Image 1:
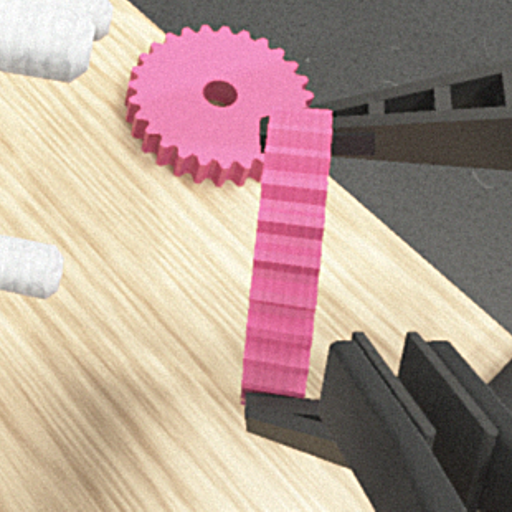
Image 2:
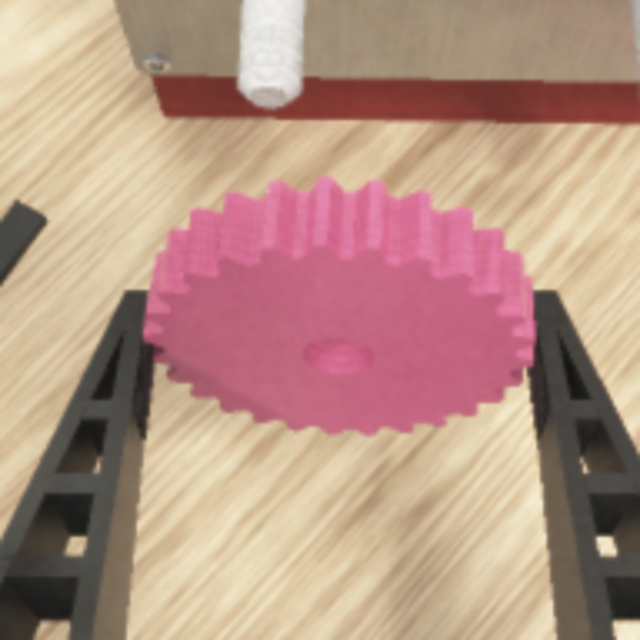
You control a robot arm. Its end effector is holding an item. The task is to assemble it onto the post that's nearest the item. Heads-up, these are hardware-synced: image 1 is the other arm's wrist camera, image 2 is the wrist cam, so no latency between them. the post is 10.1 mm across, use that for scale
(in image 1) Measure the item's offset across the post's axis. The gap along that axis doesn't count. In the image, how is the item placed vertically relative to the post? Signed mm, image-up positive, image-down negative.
+11 mm
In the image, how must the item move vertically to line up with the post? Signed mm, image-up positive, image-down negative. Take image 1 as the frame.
-11 mm
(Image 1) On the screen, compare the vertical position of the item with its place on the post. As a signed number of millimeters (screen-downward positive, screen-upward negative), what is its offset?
-11 mm
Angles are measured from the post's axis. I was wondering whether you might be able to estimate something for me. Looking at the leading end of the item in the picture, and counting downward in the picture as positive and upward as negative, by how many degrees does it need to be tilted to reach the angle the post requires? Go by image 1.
-3°
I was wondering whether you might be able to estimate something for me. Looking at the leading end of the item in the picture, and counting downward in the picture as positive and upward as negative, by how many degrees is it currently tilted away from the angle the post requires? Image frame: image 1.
+3°
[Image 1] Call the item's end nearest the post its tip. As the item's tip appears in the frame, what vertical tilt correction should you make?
Tip tilted up
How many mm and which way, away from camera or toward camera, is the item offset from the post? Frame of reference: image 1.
5 mm away from the camera.
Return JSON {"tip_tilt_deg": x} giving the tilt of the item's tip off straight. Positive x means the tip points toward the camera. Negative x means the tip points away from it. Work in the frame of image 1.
{"tip_tilt_deg": -10}
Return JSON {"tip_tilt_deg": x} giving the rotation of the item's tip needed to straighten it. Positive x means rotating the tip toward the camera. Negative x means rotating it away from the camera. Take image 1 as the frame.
{"tip_tilt_deg": 10}
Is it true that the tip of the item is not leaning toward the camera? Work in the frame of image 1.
Yes
